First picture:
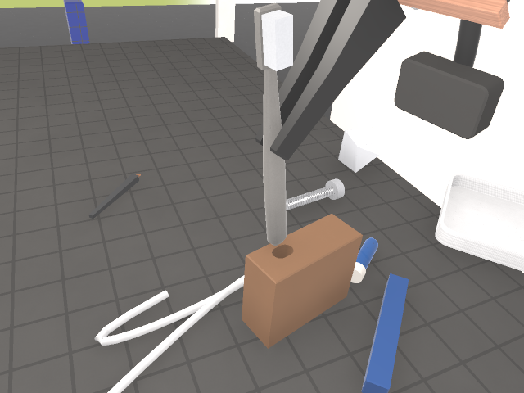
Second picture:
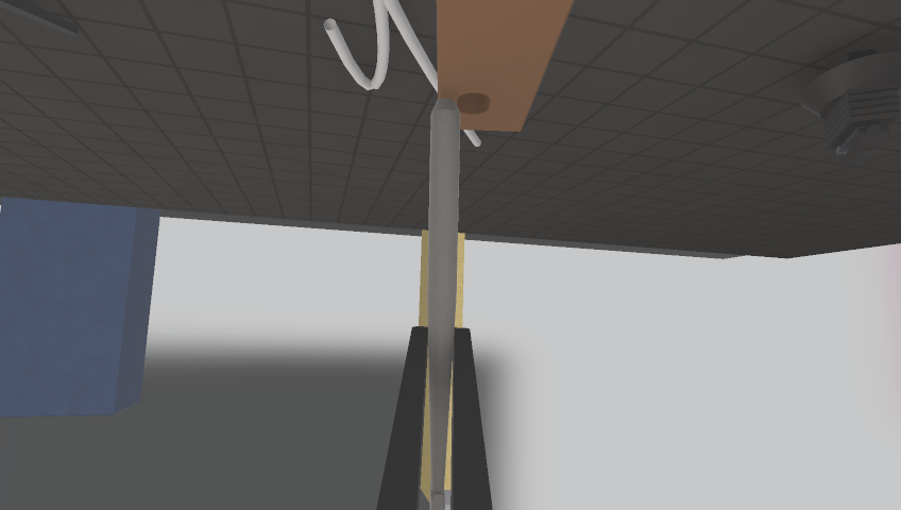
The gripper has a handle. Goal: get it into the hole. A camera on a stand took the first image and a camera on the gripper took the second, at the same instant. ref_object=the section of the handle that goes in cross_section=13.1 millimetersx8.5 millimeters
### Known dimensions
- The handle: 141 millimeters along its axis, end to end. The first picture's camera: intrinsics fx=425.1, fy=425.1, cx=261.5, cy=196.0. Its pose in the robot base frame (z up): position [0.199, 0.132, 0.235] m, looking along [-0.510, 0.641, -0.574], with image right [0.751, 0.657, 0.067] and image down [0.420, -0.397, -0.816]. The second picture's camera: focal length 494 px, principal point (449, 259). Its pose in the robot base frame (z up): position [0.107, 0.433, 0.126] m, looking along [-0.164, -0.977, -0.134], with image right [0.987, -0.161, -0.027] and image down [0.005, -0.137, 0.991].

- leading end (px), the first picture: (277, 241)
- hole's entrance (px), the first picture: (282, 251)
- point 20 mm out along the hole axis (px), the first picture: (286, 225)
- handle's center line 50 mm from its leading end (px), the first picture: (274, 179)
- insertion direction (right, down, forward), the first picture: [-0.07, 0.82, 0.57]
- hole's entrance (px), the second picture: (473, 104)
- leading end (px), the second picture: (445, 102)
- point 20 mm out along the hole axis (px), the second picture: (471, 168)
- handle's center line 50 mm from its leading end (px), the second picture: (442, 271)
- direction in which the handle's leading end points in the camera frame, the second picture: [0.02, -1.00, -0.02]
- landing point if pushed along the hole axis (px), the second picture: (445, 99)
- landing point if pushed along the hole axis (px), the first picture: (277, 242)

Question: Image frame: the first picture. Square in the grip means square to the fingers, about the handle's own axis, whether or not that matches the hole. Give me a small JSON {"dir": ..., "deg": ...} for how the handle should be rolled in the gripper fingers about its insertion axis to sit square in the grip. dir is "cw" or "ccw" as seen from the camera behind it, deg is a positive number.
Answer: {"dir": "ccw", "deg": 3}

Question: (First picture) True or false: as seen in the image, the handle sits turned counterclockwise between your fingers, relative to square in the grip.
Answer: False

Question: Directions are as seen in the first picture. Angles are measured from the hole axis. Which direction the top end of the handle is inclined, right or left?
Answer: It is inclined to the left.

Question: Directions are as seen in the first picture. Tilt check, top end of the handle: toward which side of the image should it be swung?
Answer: Right

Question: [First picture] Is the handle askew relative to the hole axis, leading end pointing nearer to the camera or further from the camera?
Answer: further

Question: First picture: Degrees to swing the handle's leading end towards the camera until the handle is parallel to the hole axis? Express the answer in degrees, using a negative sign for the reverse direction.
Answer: 7

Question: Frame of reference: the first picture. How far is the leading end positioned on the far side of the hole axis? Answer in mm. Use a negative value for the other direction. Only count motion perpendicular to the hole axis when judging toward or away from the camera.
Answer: 7.4

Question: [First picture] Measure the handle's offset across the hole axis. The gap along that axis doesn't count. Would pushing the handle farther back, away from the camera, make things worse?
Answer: Yes

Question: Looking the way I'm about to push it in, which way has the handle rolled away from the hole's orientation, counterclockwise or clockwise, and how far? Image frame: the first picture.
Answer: Clockwise, 3°.
